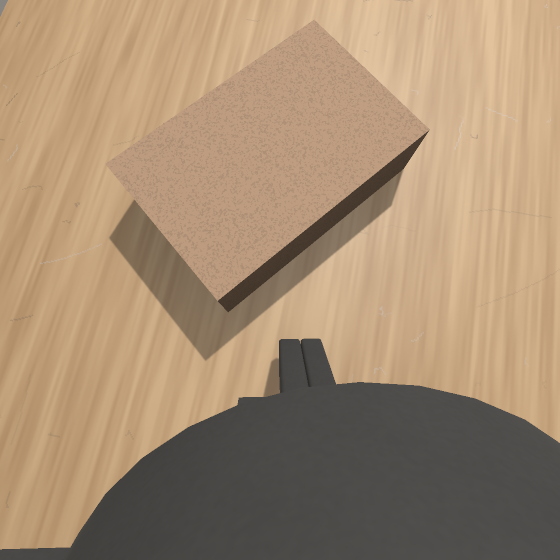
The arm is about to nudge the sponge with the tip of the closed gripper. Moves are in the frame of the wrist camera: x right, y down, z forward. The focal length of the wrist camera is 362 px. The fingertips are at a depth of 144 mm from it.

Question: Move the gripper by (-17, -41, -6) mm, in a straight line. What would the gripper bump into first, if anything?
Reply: The sponge
